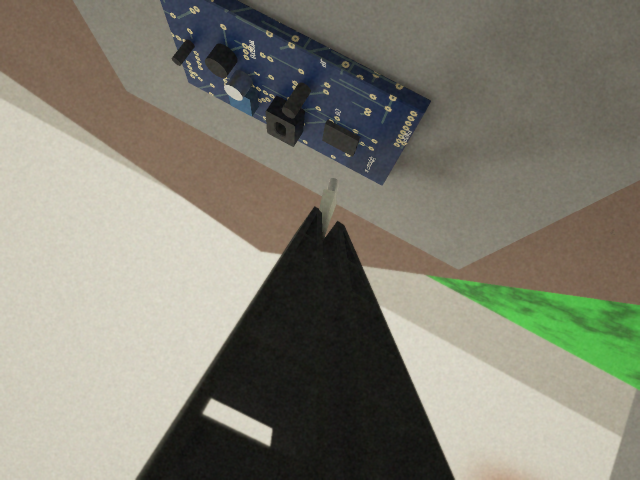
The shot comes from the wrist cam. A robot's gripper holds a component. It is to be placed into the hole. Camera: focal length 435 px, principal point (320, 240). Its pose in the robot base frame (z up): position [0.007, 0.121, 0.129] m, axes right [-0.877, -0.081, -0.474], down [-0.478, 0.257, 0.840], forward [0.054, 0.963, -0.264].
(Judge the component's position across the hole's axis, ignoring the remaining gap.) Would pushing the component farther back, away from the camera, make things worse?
Yes
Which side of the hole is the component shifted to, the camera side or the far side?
The far side, 9 mm.
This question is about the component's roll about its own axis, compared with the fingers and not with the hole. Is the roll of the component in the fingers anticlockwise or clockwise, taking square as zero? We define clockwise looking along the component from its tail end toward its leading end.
anticlockwise
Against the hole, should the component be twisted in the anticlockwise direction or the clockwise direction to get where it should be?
clockwise
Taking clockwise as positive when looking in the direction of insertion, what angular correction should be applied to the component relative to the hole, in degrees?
10°
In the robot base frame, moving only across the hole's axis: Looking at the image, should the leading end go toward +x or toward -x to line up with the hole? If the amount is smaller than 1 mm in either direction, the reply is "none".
+x
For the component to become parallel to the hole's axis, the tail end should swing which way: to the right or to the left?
left
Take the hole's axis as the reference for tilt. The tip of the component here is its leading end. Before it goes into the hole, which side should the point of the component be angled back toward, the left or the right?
It should be angled back toward the right.
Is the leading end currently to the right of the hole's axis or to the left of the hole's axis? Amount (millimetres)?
23 mm right
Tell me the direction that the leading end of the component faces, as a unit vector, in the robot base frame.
[0.22, 0.00, -0.98]
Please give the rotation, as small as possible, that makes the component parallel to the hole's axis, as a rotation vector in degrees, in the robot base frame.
[0, 13, 0]
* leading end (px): (334, 182)
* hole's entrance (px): (280, 129)
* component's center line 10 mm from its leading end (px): (326, 209)
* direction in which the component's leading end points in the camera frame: [0.27, -0.92, 0.27]
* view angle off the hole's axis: 65°
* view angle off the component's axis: 67°
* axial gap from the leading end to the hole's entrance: 1 mm
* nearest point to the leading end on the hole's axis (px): (278, 133)
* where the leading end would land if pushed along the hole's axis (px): (336, 178)
